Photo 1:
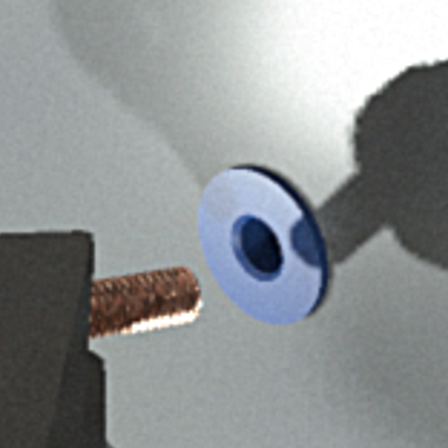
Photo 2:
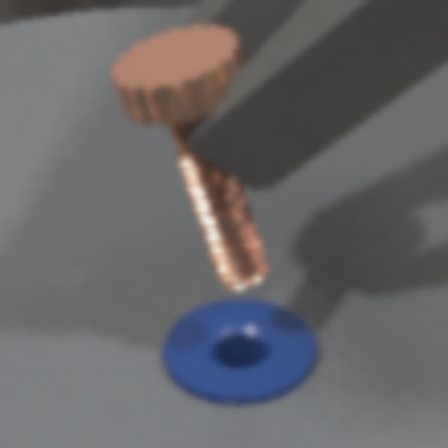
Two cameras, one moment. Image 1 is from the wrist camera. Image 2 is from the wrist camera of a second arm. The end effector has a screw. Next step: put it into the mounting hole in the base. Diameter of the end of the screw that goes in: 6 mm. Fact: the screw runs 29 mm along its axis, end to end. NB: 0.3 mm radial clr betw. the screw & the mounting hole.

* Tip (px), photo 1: [186, 293]
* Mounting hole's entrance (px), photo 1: [256, 248]
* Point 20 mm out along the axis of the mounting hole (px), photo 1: [121, 319]
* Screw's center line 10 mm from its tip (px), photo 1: [103, 307]
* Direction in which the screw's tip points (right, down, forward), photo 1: [0.81, -0.15, 0.56]
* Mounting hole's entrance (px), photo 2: [240, 346]
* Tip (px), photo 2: [243, 275]
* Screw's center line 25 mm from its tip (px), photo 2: [184, 89]
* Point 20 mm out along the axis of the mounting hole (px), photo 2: [237, 213]
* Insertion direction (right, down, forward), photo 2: [-0.04, 0.79, 0.61]
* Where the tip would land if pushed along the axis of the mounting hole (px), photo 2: [245, 348]
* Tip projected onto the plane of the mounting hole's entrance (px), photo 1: [260, 254]

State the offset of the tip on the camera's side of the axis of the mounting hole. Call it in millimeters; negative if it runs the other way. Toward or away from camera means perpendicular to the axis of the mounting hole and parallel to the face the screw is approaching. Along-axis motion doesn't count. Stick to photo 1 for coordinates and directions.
0.0

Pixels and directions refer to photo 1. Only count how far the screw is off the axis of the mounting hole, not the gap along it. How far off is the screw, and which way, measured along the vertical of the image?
0.7 mm toward the bottom

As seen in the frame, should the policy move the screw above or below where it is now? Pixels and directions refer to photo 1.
Above

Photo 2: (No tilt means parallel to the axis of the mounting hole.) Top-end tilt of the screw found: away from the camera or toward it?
The top end is tilted 6.6° away from the camera.

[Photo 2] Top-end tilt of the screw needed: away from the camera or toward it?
The top end needs tilting 6.6° toward the camera.
